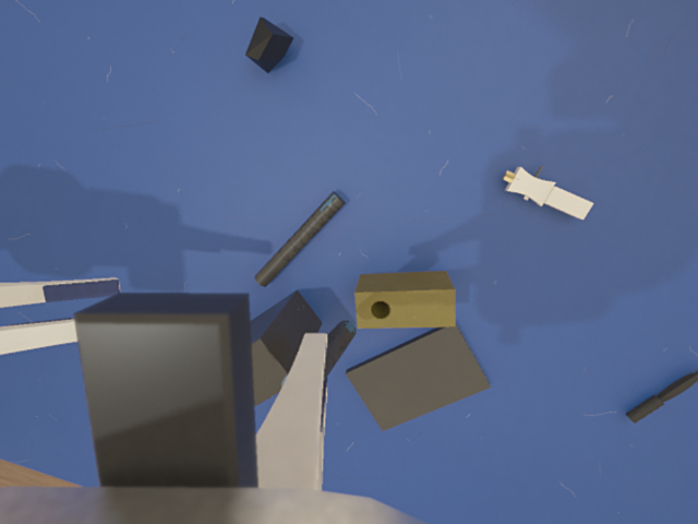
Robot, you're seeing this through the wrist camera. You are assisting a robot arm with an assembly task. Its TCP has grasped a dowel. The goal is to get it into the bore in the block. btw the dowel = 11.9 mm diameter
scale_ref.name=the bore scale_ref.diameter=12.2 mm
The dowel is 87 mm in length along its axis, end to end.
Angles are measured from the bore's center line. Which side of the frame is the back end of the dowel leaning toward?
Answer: Left
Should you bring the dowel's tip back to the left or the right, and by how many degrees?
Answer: The left, 6°
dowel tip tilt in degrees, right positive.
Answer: 6
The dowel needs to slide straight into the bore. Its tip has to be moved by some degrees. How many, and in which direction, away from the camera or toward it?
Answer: 12 degrees, toward the camera.
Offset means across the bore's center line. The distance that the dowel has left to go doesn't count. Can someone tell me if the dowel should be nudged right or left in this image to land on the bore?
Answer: It should be nudged right.
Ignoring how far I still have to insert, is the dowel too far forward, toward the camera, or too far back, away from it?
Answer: It's too far back.
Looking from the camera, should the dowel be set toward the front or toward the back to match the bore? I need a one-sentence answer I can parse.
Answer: It should be set toward the front.
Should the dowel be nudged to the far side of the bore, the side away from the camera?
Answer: No
